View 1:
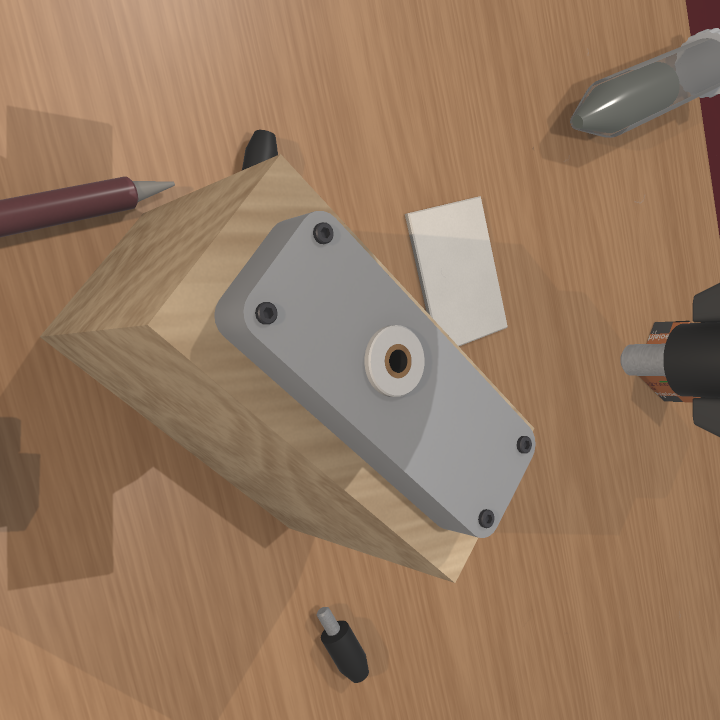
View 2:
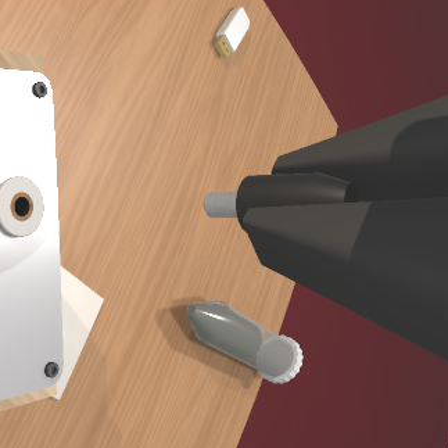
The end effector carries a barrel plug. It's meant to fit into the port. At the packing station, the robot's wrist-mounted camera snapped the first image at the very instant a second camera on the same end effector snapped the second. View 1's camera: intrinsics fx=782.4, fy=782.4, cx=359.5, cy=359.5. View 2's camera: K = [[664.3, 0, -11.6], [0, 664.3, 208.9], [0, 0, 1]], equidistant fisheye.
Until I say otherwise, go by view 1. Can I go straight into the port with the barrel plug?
Yes. It's lined up and straight, so slide it straight in.
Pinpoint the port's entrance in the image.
x=398, y=361
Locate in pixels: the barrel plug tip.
x=627, y=359
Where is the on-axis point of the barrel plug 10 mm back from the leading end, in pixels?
x=679, y=359
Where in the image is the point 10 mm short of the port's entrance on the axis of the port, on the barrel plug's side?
x=425, y=361
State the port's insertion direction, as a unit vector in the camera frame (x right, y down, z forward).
[-0.59, 0.00, 0.81]
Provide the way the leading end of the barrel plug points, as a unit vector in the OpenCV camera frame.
[-0.59, 0.00, 0.81]
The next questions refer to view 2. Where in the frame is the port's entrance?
x=22, y=206
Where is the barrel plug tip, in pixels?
x=208, y=204
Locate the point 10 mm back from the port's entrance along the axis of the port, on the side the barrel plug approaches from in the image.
x=44, y=206
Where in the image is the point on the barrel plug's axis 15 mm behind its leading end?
x=267, y=204
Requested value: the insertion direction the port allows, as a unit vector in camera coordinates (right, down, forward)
[-0.59, 0.00, 0.81]
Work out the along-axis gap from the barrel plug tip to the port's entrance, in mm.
64.4
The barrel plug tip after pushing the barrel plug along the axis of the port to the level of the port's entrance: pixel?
x=22, y=206
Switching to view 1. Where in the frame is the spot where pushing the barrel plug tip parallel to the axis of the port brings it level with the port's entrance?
x=398, y=361
